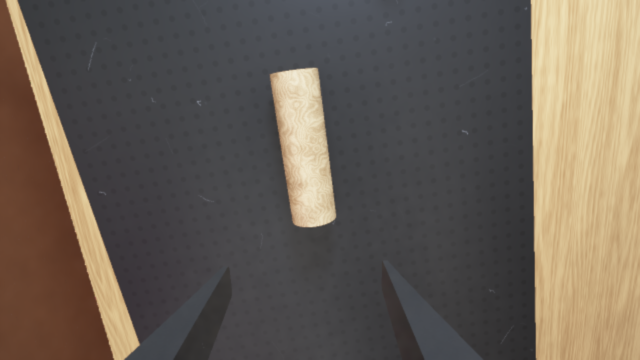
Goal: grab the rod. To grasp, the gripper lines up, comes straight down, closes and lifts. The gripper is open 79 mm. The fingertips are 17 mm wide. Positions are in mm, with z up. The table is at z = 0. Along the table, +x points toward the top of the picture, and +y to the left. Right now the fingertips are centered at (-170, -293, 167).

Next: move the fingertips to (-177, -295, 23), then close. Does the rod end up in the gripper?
Yes.

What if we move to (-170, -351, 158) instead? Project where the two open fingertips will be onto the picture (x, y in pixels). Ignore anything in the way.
(340, 271) and (484, 265)

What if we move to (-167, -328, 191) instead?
(293, 301) and (467, 295)
